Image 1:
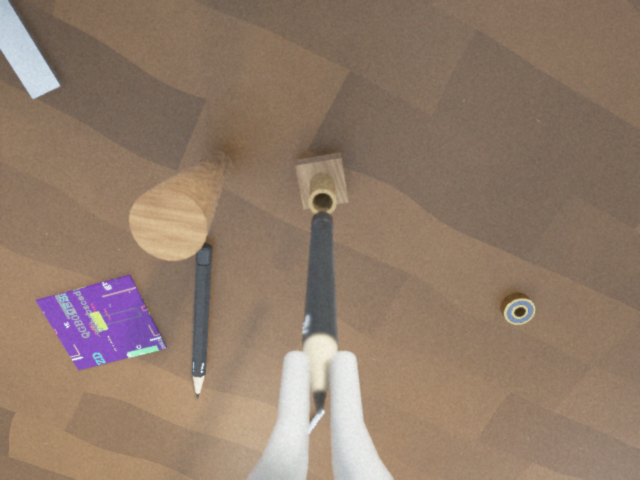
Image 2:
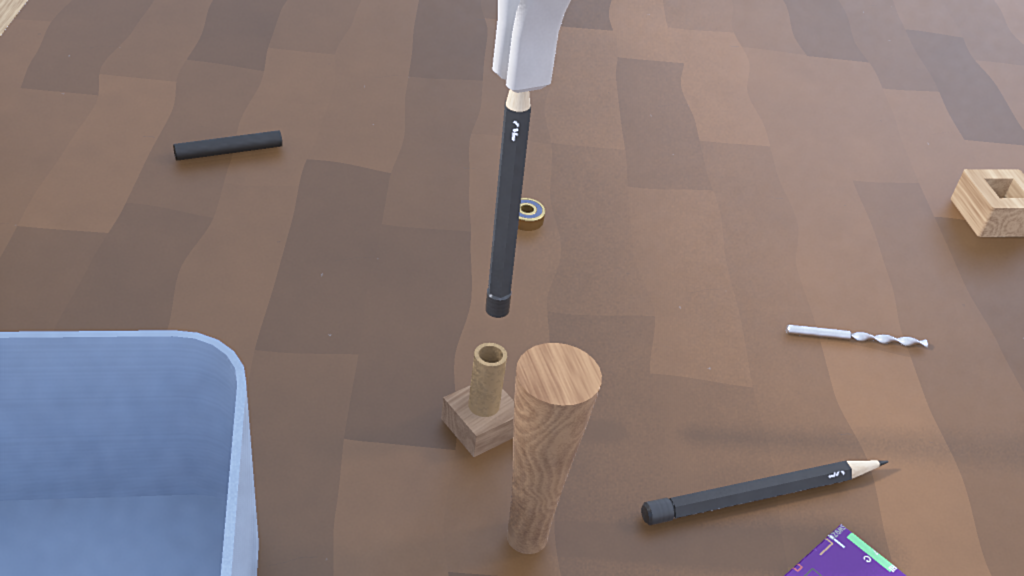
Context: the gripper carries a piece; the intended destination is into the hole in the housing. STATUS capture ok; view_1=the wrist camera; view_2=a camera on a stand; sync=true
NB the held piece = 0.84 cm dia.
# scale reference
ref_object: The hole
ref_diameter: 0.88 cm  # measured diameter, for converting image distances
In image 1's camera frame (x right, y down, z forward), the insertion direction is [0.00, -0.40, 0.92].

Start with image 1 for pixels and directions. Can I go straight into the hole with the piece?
Yes. It's lined up and straight, so push it straight in.
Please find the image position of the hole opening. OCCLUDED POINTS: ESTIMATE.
(322, 202)
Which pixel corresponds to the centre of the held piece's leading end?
(322, 220)
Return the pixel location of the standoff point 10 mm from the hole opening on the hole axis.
(322, 210)
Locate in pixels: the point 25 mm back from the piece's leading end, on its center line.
(321, 245)
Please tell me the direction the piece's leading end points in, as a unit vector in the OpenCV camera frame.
[0.01, -0.37, 0.93]
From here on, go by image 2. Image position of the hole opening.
(490, 354)
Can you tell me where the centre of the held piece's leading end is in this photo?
(497, 311)
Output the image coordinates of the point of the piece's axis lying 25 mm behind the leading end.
(502, 257)
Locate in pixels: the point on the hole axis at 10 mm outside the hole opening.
(493, 334)
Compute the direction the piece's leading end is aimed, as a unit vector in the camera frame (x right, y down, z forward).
[-0.08, 0.73, 0.68]
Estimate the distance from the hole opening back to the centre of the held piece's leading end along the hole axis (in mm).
21
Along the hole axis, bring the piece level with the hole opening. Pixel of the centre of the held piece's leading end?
(491, 354)
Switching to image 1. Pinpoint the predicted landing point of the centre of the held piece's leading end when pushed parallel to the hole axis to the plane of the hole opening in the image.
(322, 202)
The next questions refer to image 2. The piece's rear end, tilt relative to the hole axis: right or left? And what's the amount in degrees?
1° left
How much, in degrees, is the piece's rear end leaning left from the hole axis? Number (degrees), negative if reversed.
+1
